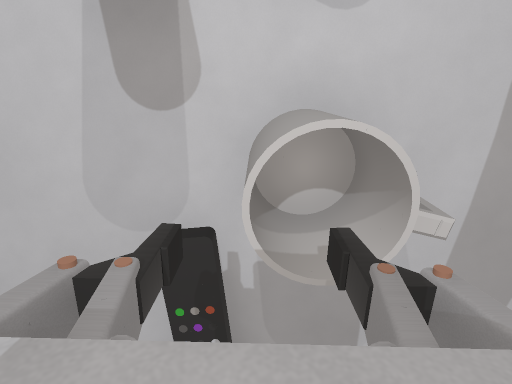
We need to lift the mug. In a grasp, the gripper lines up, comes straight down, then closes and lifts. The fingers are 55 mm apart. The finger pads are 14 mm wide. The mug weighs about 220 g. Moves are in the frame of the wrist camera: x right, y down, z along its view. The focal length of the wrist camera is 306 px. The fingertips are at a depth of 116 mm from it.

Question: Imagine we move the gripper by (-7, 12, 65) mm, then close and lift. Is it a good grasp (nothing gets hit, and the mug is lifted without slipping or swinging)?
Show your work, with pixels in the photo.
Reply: Open fingertips: (196, 242) and (289, 244)
Their height above the table: 54 mm
Way in: a finger hits the mug at (297, 273).
Answer: No.

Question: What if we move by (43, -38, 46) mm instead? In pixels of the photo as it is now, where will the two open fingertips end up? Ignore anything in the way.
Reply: (285, 155) and (389, 158)

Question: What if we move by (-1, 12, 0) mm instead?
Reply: (180, 273) and (325, 276)

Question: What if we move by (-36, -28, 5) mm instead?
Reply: (92, 168) and (232, 171)
